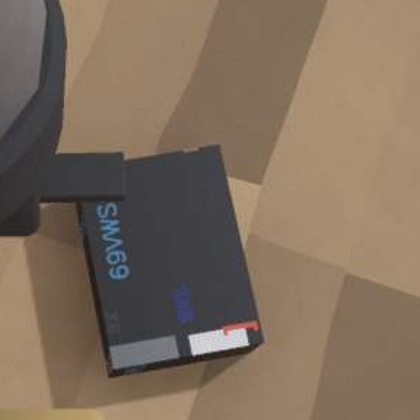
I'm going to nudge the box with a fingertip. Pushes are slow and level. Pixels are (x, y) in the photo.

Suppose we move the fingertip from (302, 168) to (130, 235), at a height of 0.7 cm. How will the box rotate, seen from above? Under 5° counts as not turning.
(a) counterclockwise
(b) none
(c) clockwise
a
